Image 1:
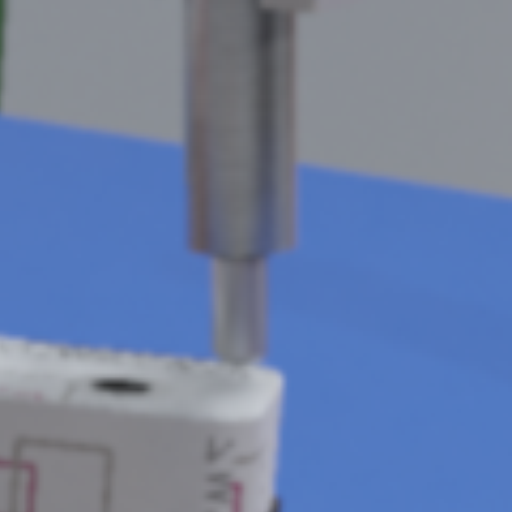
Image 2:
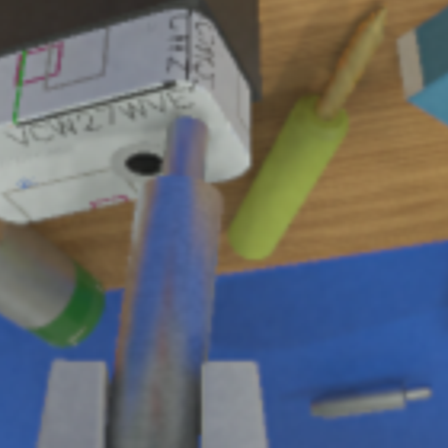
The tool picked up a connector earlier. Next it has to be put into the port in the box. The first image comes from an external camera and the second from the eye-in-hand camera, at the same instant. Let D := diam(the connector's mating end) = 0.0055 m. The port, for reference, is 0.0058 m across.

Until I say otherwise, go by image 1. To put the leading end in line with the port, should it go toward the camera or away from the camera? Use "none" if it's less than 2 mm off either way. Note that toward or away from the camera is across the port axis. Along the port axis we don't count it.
toward
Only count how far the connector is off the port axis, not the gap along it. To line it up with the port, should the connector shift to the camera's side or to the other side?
the camera's side
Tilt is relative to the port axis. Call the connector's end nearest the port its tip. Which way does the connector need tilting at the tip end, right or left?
Left
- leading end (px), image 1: [240, 360]
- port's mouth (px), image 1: [121, 386]
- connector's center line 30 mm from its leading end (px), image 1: [239, 43]
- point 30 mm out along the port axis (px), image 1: [144, 66]
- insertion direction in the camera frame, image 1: [-0.05, 0.95, 0.32]
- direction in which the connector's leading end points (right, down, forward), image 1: [0.04, 0.95, 0.30]
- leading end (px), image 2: [189, 124]
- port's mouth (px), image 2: [145, 164]
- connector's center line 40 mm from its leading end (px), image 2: [154, 423]
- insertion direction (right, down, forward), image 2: [0.00, -0.84, 0.54]
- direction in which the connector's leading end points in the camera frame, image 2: [0.08, -0.86, 0.51]
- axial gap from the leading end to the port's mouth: 1.7 mm
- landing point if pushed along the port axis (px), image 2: [189, 113]
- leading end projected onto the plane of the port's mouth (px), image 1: [239, 378]
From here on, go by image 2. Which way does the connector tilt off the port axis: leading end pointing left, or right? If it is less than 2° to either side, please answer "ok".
right
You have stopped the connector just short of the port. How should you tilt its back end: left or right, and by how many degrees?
Right, 4.5°
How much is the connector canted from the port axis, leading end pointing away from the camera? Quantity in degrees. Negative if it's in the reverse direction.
-2.4
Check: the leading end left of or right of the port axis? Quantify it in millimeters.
right, 5.6 mm
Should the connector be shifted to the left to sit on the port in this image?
Yes
